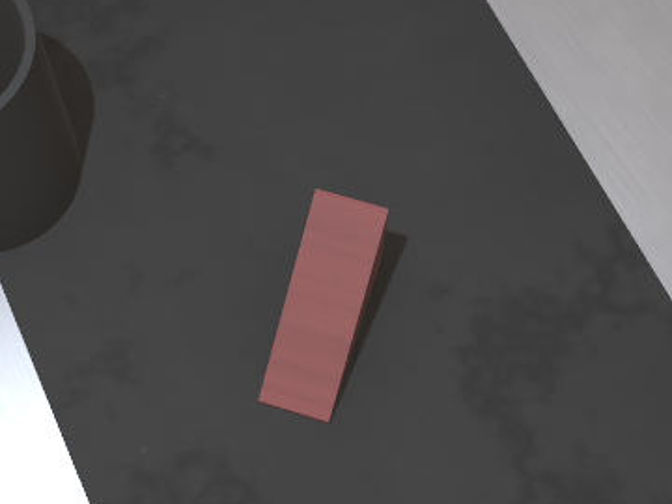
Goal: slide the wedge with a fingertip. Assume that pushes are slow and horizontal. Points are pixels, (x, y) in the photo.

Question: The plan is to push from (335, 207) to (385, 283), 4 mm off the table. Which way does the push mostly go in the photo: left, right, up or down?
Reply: down

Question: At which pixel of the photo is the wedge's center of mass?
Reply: (330, 290)

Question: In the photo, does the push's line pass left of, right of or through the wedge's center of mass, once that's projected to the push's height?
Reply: Right of it

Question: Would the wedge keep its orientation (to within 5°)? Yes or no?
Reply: No
